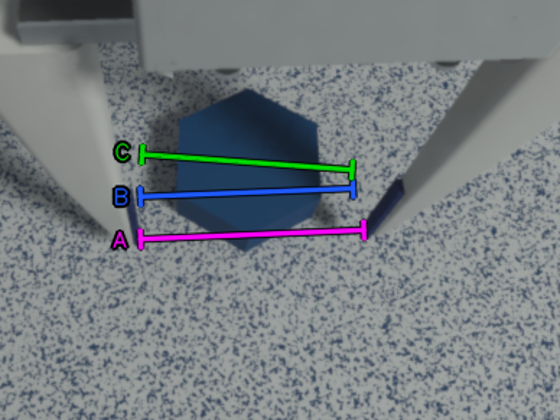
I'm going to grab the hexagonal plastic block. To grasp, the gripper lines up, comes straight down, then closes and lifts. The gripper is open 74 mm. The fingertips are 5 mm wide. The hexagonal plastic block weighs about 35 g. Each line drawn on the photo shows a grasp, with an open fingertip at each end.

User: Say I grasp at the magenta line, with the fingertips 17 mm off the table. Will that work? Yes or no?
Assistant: No
